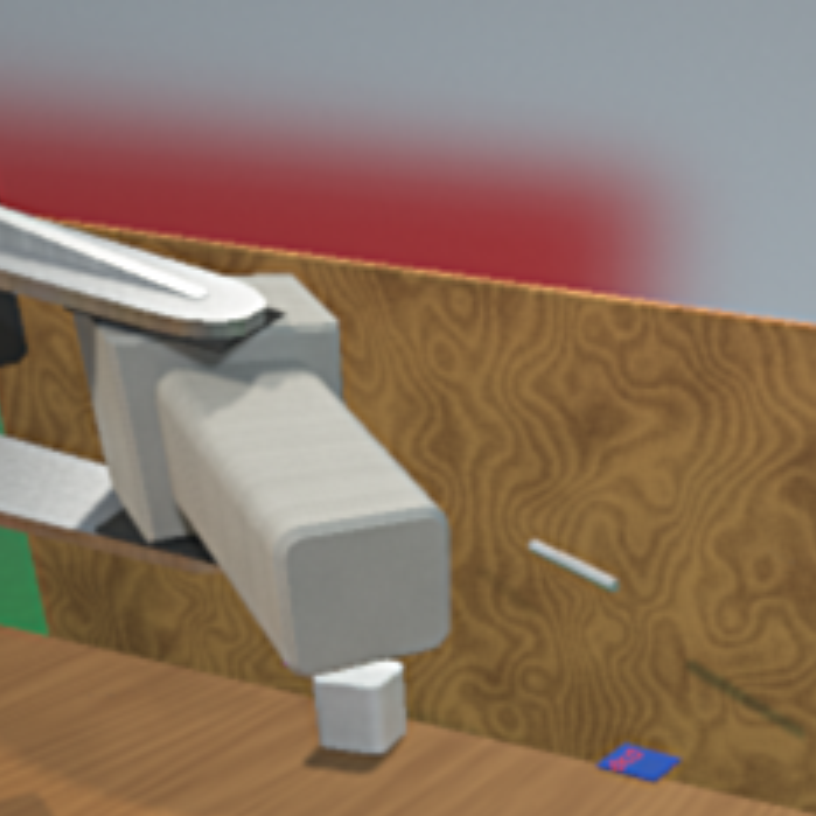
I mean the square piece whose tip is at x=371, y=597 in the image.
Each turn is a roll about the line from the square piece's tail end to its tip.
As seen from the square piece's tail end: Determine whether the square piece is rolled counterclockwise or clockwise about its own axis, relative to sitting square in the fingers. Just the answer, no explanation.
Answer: Clockwise
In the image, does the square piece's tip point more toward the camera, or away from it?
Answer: Toward
